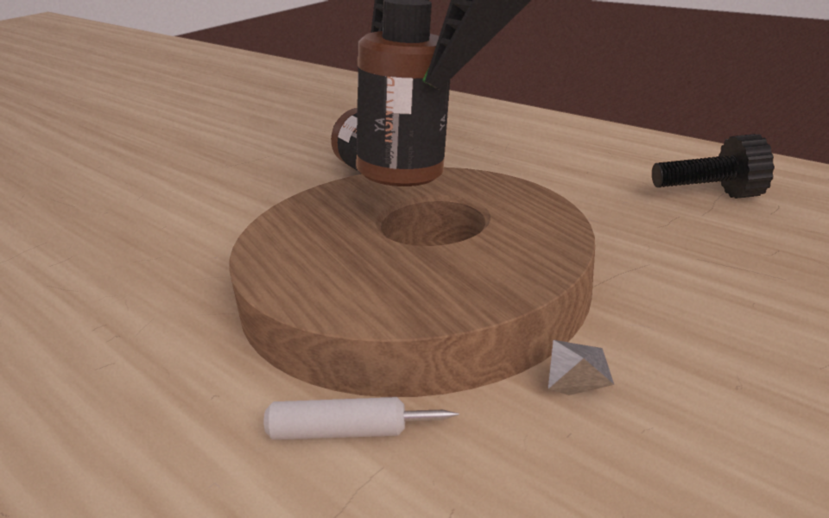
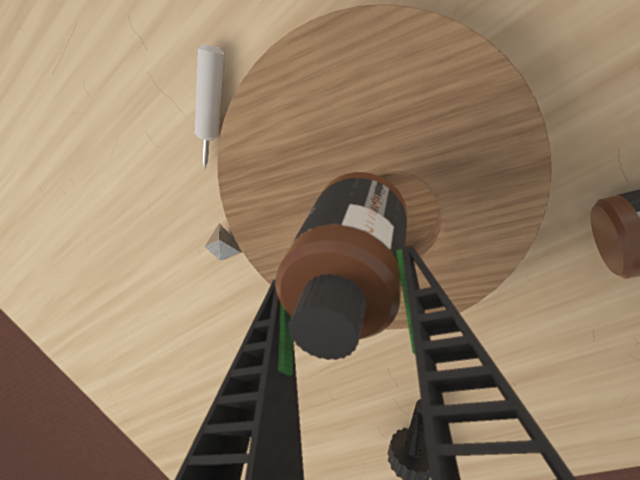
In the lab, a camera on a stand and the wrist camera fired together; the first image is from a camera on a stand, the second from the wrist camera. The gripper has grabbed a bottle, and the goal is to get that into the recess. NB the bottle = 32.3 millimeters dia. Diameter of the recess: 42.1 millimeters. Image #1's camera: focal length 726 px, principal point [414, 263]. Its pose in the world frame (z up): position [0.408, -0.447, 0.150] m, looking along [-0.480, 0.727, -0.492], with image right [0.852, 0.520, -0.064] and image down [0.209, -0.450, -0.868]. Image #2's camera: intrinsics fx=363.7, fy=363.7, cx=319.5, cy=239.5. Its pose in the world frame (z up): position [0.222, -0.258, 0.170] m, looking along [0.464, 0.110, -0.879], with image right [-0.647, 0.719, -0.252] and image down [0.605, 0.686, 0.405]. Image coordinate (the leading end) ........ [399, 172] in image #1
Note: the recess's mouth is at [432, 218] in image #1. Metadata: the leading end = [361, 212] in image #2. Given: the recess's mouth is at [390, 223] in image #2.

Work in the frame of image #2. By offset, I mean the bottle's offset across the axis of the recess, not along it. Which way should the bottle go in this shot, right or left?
It should go right.

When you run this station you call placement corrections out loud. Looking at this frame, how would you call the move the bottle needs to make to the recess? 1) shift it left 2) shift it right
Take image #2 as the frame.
2

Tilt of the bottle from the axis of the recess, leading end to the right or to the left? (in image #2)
left

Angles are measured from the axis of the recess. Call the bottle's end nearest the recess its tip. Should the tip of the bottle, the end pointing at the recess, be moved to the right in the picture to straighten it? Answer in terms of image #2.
Yes

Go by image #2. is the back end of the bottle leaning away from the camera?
yes

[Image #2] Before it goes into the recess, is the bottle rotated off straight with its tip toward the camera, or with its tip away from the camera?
It's rotated with its tip toward the camera.

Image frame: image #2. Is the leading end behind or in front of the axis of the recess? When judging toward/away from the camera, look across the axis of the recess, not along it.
in front

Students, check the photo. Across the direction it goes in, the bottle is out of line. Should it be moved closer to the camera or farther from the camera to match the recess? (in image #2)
Farther
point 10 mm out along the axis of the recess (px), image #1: [431, 196]
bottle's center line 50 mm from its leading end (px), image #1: [406, 33]
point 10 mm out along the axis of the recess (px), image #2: [388, 232]
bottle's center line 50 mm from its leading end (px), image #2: [332, 304]
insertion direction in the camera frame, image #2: [0.25, -0.40, 0.88]
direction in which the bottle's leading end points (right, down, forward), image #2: [0.24, -0.51, 0.82]
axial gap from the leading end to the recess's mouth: 25.4 mm
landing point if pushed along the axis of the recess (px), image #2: [370, 192]
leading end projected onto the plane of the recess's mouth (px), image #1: [404, 233]

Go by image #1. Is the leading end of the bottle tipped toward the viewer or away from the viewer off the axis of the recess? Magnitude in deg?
toward, 2°
